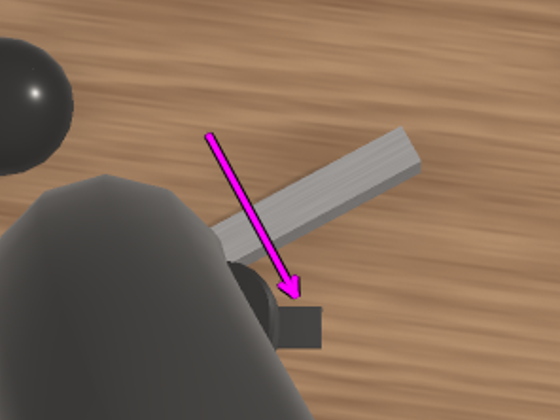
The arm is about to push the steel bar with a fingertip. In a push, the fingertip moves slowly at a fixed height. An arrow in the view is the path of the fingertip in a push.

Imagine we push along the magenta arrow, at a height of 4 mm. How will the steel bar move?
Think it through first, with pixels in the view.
The push goes from [209, 135] to [295, 294].
In the view, it goes mostly down.
The center of mass is at [300, 208]. Projected to the push's height, it's at [301, 212].
The push's line passes left of the center of mass.
Pushing down, left of the center of mass, turns it counterclockwise.
Answer: It slides, and turns counterclockwise by about 45° (seen from above).
